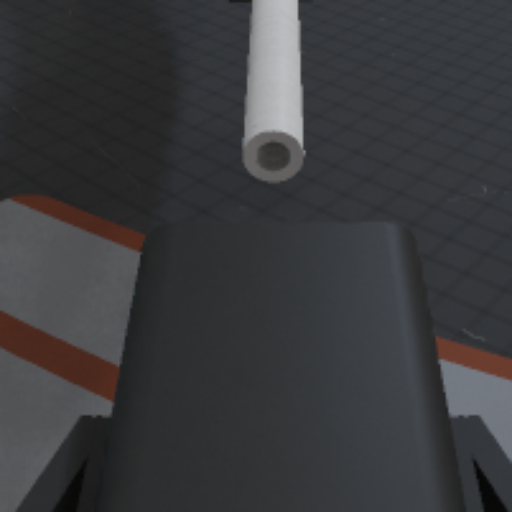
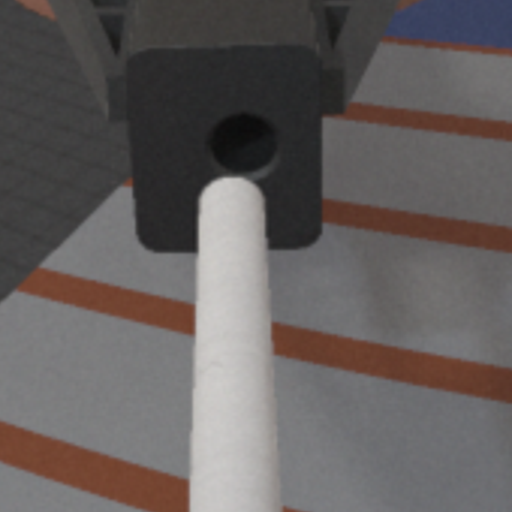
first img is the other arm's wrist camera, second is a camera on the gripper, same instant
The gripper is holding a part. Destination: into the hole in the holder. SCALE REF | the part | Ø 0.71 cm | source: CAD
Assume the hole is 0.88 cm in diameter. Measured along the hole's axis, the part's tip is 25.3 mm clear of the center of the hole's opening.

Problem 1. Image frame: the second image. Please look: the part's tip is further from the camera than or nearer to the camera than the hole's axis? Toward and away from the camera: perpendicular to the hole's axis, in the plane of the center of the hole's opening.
Nearer
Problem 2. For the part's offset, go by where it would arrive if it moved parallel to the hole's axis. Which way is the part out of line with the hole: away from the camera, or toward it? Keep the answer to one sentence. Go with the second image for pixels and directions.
It is out of line toward the camera.
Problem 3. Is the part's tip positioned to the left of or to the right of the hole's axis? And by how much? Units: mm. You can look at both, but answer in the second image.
2 mm left
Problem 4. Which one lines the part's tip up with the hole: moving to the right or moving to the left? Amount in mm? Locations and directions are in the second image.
2 mm right
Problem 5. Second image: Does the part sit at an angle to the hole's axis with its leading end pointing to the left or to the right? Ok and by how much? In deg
0.0°
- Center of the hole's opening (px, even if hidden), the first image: x=255, y=340
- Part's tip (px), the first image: x=273, y=156
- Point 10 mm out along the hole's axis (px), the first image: x=257, y=278
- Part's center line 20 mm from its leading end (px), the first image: x=274, y=77
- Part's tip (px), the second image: x=231, y=204
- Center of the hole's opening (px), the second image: x=244, y=147
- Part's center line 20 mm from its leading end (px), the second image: x=233, y=307
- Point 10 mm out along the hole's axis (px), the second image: x=245, y=184
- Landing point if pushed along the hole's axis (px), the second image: x=230, y=107
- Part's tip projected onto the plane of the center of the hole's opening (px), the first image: x=271, y=295
